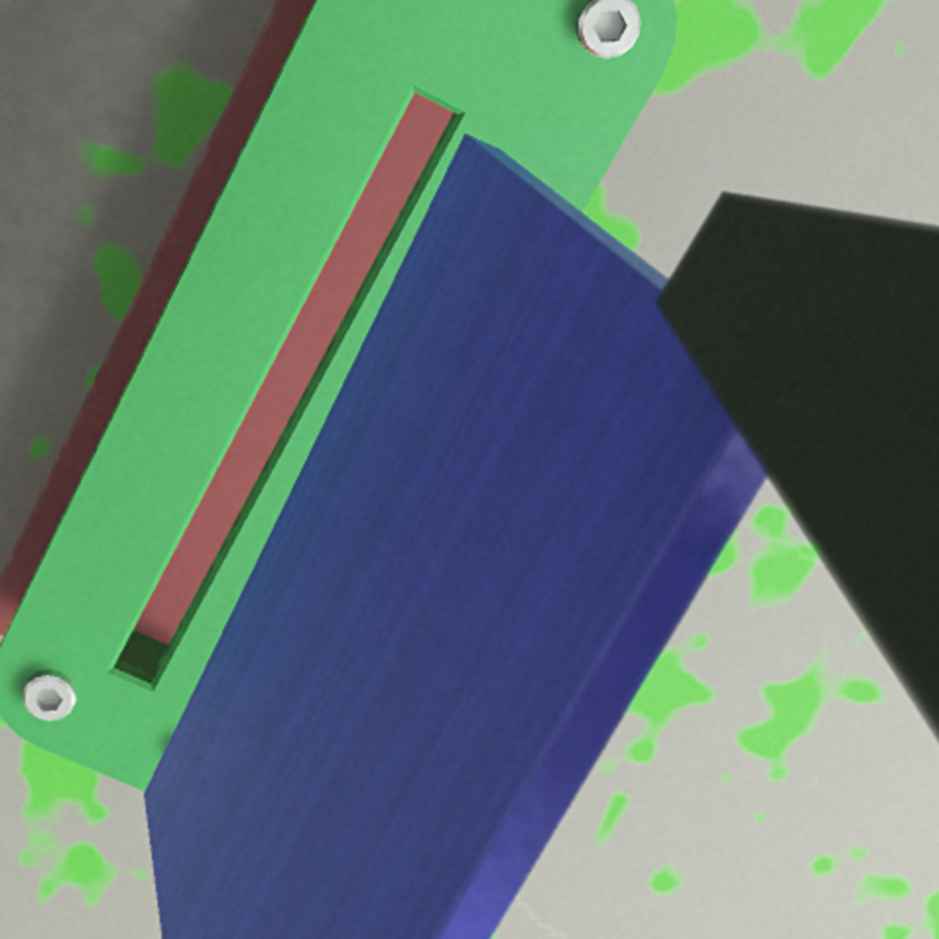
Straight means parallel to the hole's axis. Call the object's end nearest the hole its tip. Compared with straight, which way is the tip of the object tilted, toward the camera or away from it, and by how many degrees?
Toward the camera, 2°
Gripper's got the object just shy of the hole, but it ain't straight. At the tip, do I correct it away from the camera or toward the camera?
Away
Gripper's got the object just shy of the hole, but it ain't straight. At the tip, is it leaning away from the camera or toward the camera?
Toward
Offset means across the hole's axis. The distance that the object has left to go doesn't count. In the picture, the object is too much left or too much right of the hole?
Too much right
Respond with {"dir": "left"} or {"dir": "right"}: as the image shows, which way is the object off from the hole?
{"dir": "right"}
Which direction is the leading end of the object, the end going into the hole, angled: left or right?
left
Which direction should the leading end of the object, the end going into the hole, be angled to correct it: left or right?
right
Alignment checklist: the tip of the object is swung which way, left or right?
left
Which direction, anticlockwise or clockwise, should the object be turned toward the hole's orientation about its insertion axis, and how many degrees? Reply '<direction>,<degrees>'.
clockwise,2
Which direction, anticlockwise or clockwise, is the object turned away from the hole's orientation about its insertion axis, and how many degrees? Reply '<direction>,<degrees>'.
anticlockwise,2
